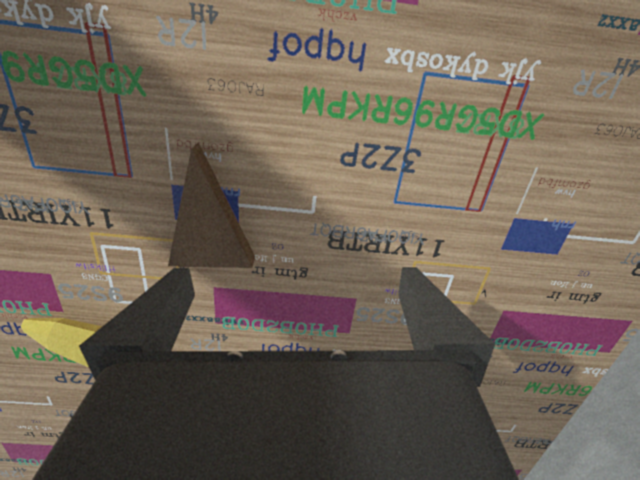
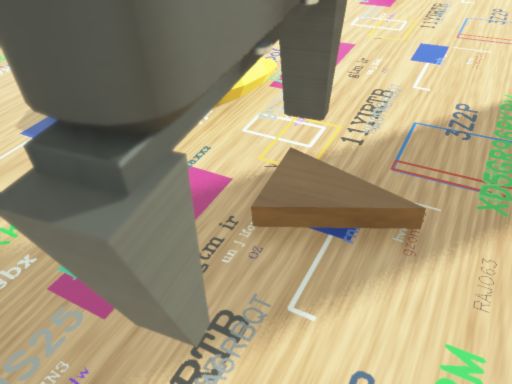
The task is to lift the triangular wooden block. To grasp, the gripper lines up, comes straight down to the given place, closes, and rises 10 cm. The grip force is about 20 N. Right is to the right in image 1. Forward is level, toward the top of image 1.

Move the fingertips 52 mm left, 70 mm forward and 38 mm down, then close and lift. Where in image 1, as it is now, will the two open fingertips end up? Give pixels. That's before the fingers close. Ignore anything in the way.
(80, 113) and (292, 113)

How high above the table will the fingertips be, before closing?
9 mm

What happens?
The fingers miss it, and close on air.
